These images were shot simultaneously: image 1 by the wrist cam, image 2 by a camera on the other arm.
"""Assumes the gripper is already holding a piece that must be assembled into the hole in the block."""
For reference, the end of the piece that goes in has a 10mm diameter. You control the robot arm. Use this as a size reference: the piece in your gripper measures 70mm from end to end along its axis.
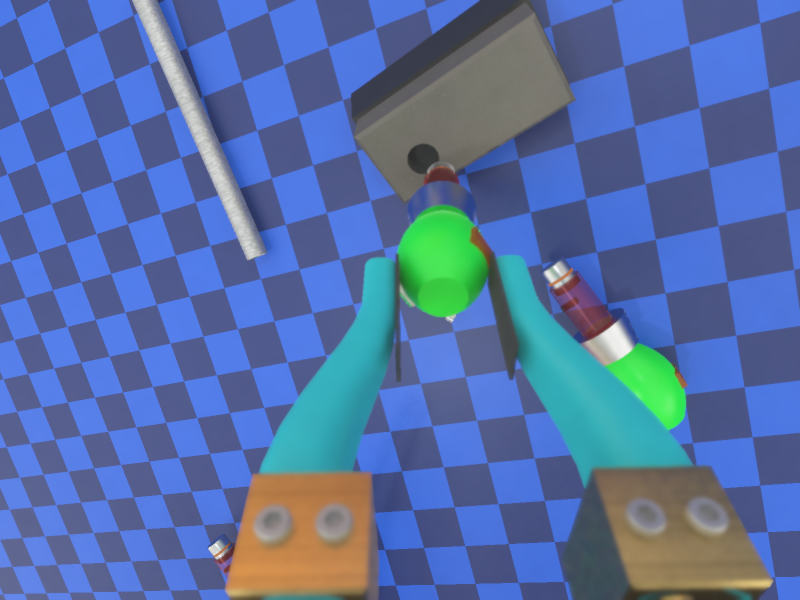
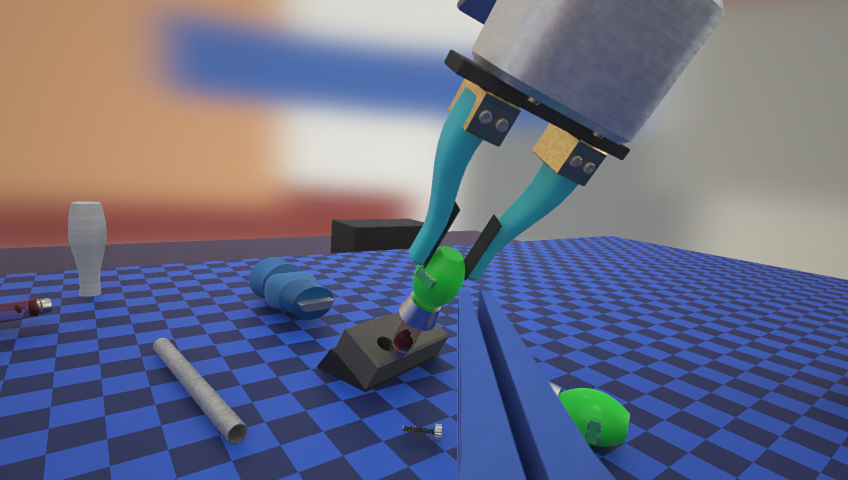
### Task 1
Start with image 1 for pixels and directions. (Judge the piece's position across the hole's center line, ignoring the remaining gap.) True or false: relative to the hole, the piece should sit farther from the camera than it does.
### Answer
False
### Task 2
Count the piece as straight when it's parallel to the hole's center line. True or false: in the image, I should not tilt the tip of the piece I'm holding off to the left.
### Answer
False
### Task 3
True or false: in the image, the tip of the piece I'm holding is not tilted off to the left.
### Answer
True
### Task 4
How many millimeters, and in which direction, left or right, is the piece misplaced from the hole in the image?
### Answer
5.8 mm, right
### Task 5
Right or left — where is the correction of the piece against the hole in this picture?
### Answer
Left
